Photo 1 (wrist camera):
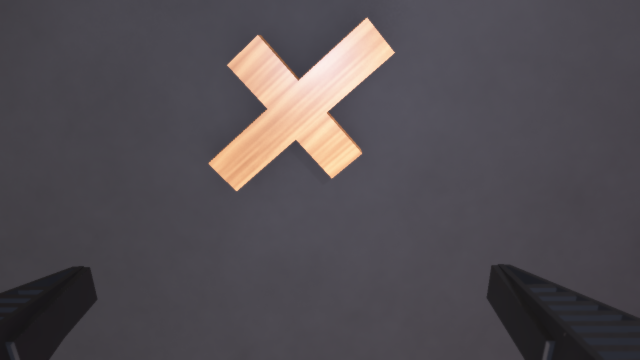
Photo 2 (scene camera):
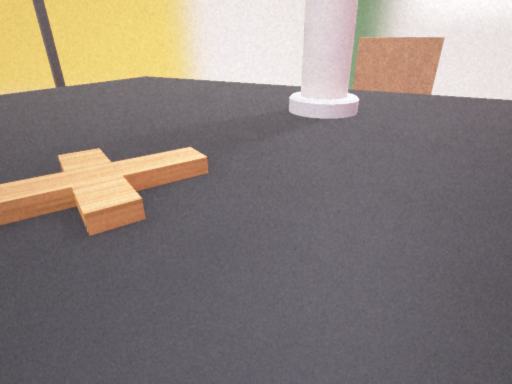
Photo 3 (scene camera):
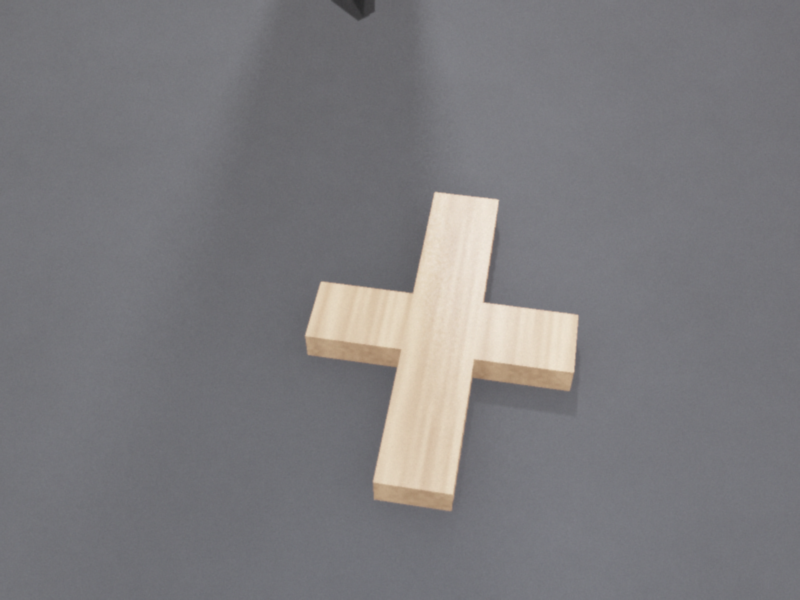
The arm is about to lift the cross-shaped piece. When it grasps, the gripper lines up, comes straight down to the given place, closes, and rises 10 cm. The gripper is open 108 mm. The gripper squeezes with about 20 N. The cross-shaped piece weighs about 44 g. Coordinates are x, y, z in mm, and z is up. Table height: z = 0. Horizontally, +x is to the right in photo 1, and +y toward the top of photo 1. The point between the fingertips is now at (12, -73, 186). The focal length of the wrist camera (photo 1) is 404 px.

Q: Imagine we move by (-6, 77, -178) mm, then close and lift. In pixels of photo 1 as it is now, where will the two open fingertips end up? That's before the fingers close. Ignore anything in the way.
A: (214, 14) and (386, 12)

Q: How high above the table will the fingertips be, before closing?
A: 8 mm

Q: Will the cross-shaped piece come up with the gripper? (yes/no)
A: no

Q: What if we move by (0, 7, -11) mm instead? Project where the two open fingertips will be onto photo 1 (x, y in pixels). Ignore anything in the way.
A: (109, 240) and (477, 238)

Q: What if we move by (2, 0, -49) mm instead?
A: (165, 211) and (444, 209)

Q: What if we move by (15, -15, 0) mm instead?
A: (156, 328) and (533, 327)

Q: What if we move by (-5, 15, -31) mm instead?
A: (120, 189) and (443, 187)
